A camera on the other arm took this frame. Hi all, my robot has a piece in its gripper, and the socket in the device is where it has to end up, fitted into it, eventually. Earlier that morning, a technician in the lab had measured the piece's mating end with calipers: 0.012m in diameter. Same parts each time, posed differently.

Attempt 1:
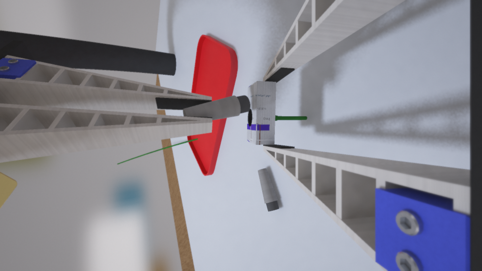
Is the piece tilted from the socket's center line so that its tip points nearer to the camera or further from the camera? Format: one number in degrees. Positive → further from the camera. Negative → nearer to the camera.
14

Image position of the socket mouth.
x=249, y=117

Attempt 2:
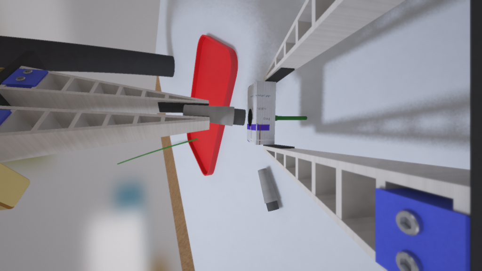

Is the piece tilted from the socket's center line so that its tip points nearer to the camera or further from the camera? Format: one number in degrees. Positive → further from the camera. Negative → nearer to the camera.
-5

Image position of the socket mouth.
x=249, y=117

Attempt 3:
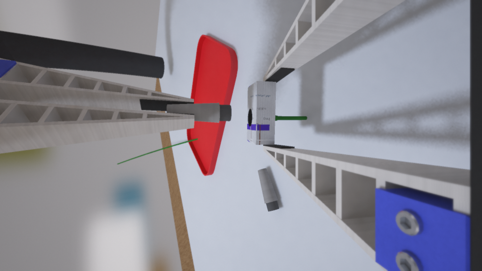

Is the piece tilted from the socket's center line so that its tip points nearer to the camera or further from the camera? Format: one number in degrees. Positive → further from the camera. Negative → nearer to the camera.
0

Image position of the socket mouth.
x=249, y=117

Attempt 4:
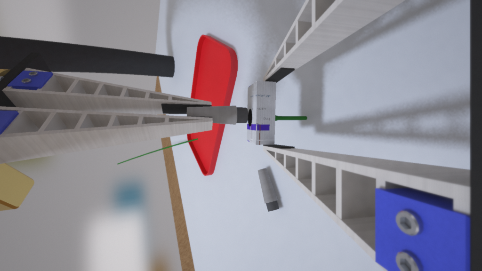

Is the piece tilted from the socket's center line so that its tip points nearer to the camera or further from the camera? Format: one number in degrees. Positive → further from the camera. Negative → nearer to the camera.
0

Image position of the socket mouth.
x=249, y=117

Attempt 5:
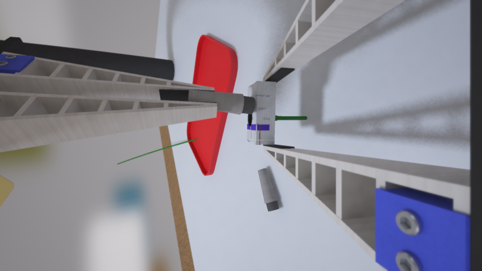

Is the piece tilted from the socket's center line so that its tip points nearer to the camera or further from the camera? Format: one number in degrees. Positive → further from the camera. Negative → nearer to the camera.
3

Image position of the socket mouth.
x=249, y=117
